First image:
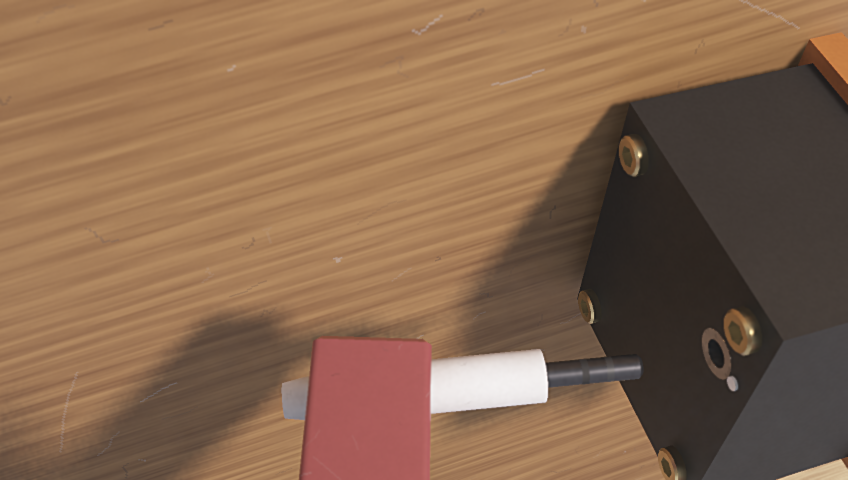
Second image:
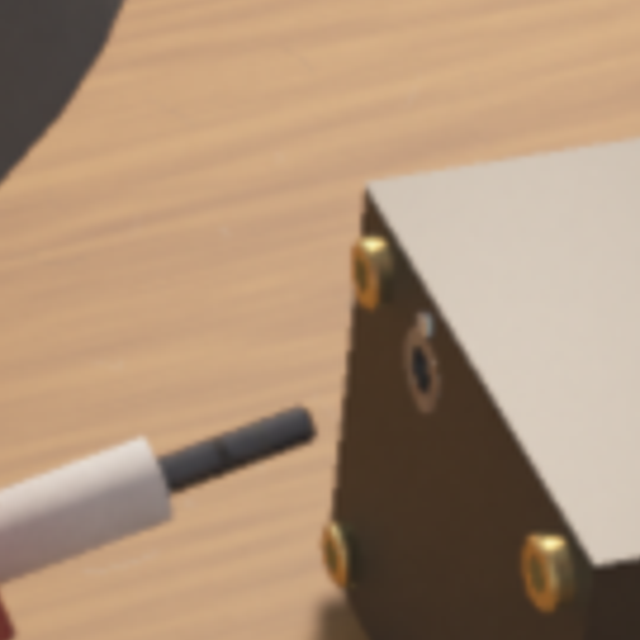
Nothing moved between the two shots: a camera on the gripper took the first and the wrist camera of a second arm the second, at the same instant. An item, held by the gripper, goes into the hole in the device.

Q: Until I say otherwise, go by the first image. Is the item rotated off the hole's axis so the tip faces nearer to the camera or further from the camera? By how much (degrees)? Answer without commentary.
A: 8 degrees nearer
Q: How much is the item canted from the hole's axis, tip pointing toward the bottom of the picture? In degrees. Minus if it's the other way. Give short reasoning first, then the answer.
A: Tip at (640, 365)
30 mm back along its center line: (428, 386)
If it were straight, that would be at (438, 422)
The difference has a component of 38.2 px toward the top of the picture
At about 7.44 px/mm, that's 38.2 / 7.44 = 5.1 mm
Its rear end leans asin(5.1 / 30) = 10° that way, so its tip points toward the bottom of the picture
So: 10
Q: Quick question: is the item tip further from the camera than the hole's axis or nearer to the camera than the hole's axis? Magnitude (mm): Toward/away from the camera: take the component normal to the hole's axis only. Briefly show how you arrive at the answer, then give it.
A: The first image: tip at (640, 365), hole at (716, 353)
The second image: tip at (311, 421), hole at (421, 370)
Let g be the gap along the axis, d the offset away from the first image's camera, and s the offset downward in the first image
s ≈ -1.2 mm
In the first image it looks 10.3 mm out along the axis: 0.89 g + 0.45 d = 10.3
In the second image it looks 2.7 mm across the axis (down is positive): 0.92 d - 0.39 s = 2.7
Solving: g = 10.3 mm, d = 2.4 mm
So: 2.4 mm further
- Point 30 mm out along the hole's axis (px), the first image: (517, 410)
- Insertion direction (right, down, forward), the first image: [0.95, -0.23, 0.22]
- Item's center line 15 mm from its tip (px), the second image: (145, 483)
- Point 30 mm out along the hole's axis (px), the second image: (81, 428)
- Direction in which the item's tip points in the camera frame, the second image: [0.93, -0.35, 0.08]
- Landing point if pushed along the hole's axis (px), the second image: (426, 402)
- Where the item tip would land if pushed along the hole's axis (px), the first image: (706, 347)
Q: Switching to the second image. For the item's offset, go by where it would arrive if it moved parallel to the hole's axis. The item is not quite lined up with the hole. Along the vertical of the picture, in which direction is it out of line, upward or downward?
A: Downward
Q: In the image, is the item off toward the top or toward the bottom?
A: Bottom
